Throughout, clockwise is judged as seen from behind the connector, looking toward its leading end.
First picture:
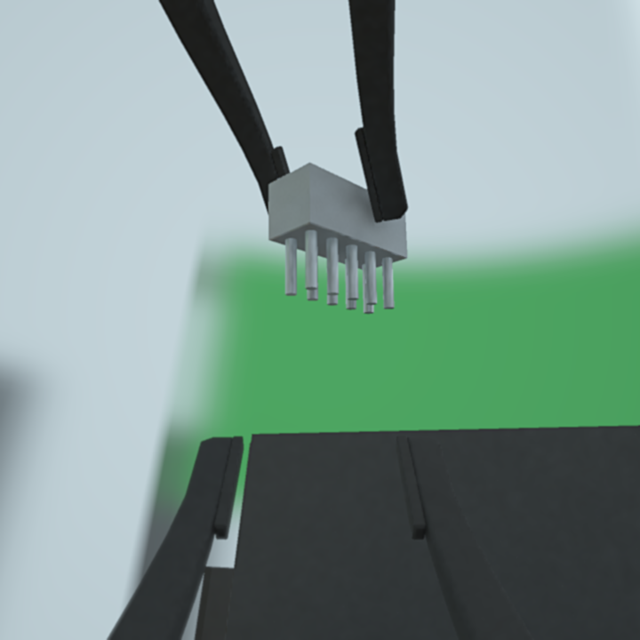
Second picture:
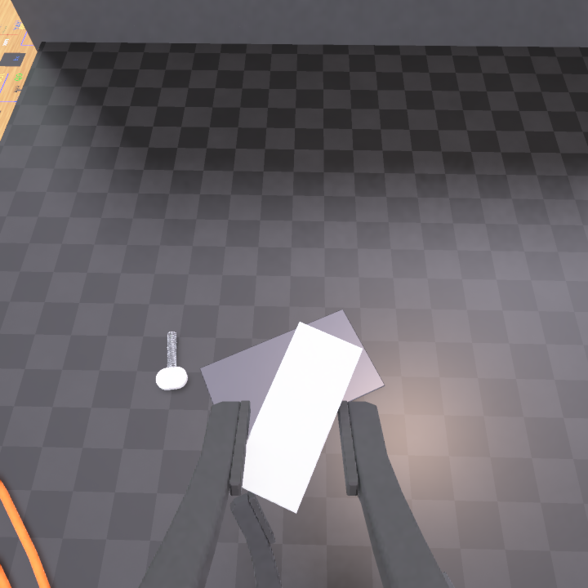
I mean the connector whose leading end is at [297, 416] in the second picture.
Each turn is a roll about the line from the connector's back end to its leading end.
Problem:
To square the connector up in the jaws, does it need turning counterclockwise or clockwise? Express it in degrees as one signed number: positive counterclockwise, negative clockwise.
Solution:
24
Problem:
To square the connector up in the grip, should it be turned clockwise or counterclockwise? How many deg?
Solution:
24° counterclockwise
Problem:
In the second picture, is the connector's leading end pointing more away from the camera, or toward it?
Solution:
away
